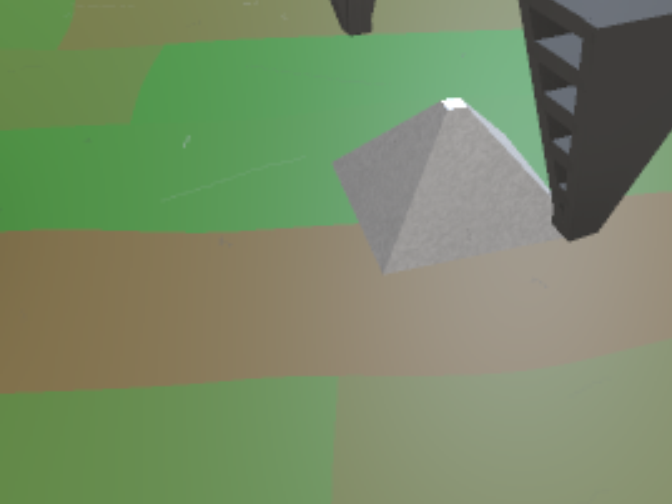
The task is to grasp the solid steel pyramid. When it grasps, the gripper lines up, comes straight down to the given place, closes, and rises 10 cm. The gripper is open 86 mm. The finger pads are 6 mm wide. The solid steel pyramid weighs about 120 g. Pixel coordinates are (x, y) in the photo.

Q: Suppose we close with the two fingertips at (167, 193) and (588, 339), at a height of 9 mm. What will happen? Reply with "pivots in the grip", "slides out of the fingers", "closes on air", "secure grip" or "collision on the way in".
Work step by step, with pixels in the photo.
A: Way in: clear.
Between the pads: nothing. They close 17 mm to the side of it.
Answer: closes on air
